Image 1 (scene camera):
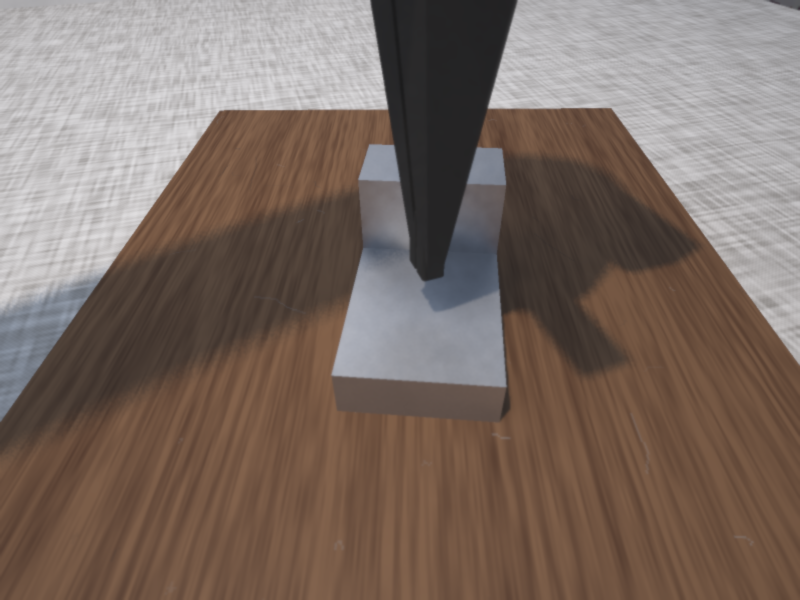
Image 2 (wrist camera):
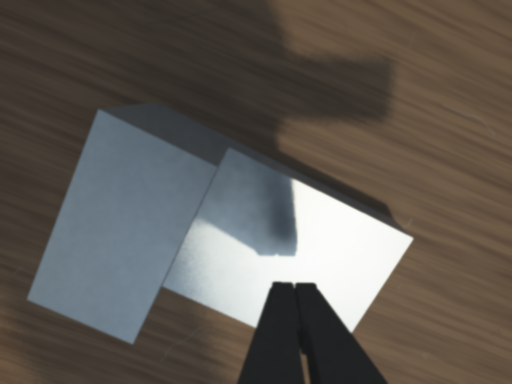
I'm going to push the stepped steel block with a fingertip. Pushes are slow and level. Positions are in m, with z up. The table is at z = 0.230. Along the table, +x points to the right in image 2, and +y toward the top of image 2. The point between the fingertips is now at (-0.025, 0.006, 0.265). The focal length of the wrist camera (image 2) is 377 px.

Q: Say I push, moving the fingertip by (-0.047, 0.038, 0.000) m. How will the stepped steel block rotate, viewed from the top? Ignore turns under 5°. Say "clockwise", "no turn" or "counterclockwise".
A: counterclockwise
